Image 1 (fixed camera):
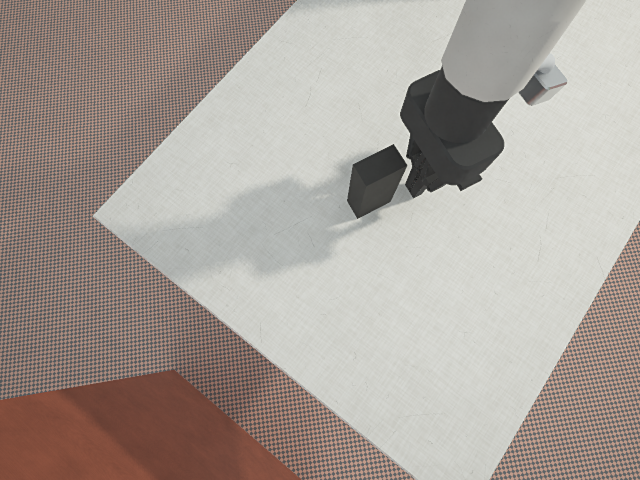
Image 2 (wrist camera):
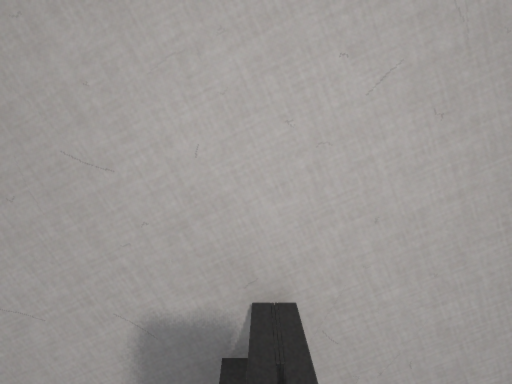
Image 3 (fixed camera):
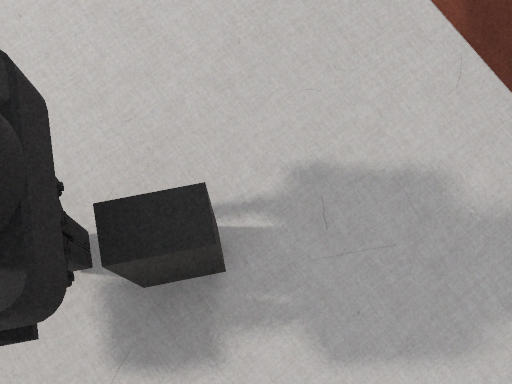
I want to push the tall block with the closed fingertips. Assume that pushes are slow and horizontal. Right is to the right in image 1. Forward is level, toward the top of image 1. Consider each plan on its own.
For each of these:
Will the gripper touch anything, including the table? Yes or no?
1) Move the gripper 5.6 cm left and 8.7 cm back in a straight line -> Yes
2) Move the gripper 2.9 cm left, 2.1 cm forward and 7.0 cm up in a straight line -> No
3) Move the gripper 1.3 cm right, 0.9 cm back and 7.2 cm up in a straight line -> No
